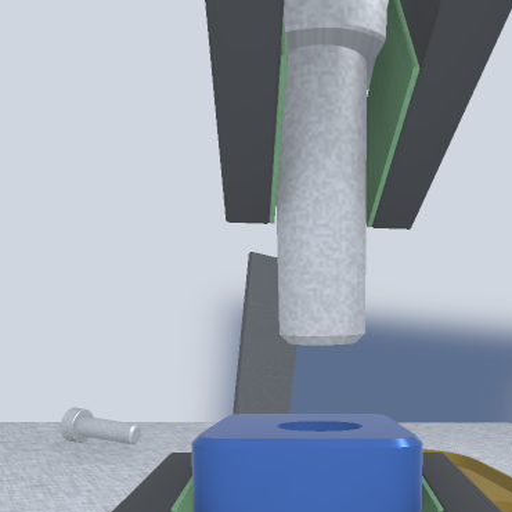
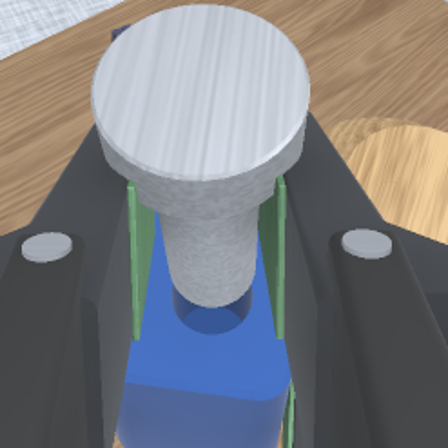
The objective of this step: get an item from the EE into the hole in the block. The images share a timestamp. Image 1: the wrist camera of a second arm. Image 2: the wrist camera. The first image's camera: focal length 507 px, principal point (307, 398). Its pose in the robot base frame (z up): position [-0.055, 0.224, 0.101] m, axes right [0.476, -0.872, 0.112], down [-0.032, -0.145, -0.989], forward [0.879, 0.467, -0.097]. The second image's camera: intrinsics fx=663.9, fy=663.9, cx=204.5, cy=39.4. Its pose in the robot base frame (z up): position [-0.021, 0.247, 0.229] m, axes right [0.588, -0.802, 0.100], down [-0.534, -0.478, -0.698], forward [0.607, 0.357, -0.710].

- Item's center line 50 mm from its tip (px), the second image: (203, 130)
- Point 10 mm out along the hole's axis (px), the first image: (319, 378)
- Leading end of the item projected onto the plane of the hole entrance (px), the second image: (212, 306)
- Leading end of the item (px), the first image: (322, 342)
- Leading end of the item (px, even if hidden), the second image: (212, 266)
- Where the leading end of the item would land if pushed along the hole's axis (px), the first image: (322, 427)
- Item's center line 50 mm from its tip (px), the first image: (319, 71)
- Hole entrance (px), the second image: (212, 293)
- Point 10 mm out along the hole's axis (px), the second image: (212, 271)
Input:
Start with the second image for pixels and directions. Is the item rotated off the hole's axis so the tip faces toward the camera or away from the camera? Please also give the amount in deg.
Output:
Away, 6 deg
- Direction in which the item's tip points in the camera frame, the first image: [0.01, 0.98, 0.18]
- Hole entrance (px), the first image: (319, 425)
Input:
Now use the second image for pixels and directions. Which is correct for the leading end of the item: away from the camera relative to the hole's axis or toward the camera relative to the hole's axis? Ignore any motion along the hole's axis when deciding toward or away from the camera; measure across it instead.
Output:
Toward
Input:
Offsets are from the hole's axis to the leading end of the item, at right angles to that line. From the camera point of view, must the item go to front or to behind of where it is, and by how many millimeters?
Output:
To behind, 2.8 mm
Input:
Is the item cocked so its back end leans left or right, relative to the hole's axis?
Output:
Left
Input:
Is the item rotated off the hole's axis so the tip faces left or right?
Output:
Right
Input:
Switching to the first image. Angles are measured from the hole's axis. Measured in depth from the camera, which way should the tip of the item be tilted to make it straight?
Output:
Toward the camera
